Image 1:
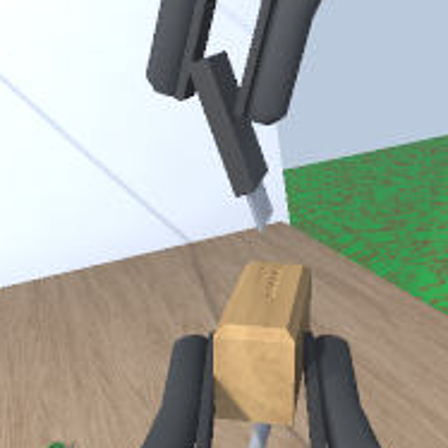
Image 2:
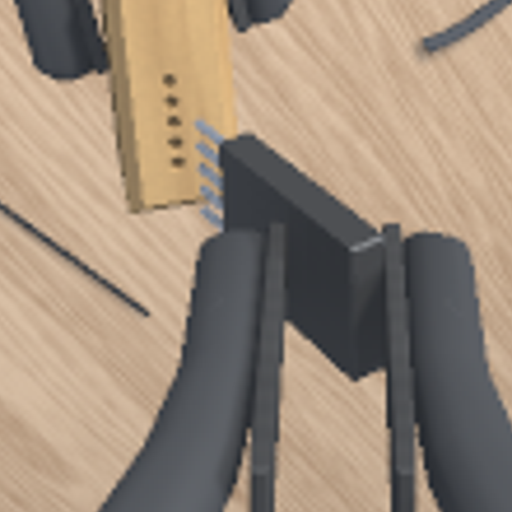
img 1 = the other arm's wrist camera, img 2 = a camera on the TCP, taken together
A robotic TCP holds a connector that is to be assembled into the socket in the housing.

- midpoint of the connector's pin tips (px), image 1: (266, 221)
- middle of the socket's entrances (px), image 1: (274, 283)
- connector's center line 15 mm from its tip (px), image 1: (237, 140)
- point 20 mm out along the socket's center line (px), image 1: (276, 174)
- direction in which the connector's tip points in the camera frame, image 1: [0.33, 0.92, 0.20]
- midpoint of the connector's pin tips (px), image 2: (201, 167)
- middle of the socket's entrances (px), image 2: (173, 123)
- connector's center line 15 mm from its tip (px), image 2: (279, 233)
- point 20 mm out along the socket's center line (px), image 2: (199, 220)
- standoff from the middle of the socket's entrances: 11.8 mm
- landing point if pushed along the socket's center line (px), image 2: (185, 114)
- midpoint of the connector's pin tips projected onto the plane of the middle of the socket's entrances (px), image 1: (265, 284)
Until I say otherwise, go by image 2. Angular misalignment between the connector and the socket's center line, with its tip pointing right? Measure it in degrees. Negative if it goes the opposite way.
-20
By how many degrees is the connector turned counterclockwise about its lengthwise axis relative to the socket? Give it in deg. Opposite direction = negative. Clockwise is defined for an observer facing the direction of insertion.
-1
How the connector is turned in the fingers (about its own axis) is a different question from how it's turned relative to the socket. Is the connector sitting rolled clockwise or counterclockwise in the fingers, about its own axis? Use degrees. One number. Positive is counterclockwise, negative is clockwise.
3
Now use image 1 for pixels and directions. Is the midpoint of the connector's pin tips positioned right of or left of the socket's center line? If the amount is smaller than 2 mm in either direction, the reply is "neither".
neither
